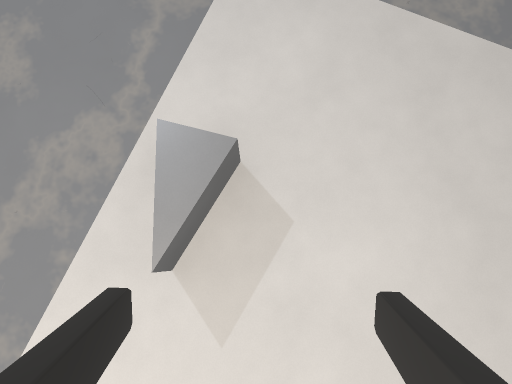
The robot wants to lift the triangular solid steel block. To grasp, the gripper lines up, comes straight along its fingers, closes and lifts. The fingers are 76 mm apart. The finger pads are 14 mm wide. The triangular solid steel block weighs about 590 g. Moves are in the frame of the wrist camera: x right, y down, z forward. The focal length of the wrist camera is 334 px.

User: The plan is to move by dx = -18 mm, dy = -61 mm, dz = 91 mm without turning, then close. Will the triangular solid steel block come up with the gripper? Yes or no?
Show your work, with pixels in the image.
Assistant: Open fingertips: (158, 149) and (288, 151)
Their height above the table: 27 mm
Way in: clear.
The fingers overlap it by 19 mm from their tips.
Width at the pads: 44 mm
Once gripped, the pads press on it head-on.
Weight: about 590 g
Center of mass: (190, 182)
The pads can hold that.
Answer: Yes

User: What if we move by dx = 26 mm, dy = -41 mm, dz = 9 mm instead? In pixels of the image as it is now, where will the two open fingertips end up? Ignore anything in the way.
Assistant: (217, 176) and (441, 179)

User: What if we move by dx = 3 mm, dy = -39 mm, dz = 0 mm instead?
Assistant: (141, 180) and (384, 184)
